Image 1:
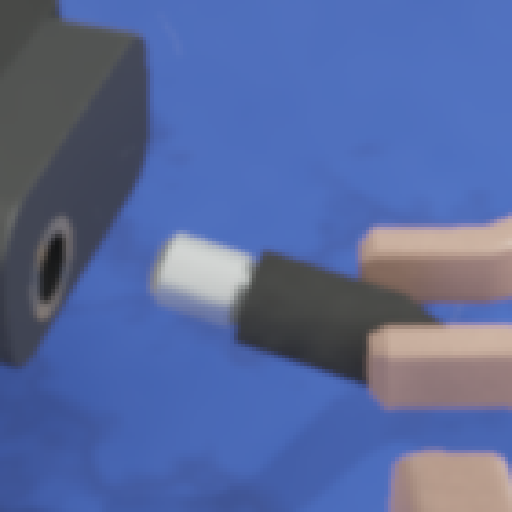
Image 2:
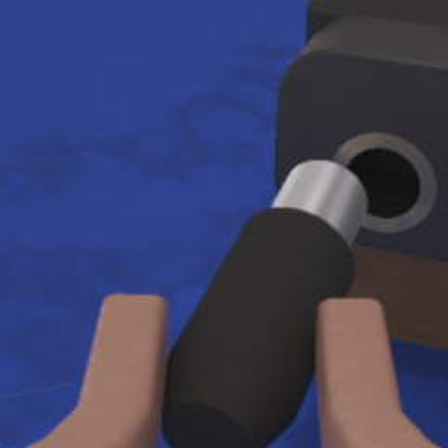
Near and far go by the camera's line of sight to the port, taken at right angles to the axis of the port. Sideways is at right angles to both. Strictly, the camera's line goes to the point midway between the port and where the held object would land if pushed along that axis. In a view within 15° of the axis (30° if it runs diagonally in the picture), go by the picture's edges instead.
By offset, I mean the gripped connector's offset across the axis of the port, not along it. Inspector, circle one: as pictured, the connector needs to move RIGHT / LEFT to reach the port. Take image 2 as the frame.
Right
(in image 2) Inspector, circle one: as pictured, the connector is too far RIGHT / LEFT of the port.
Left
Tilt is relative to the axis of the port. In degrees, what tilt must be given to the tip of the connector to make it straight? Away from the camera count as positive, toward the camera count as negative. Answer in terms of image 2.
+7°
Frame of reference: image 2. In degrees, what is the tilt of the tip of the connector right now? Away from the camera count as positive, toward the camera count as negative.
-7°
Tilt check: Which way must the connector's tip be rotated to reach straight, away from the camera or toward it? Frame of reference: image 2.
The tip must be rotated 7° away from the camera.
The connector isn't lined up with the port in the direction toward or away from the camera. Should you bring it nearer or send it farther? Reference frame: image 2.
Farther
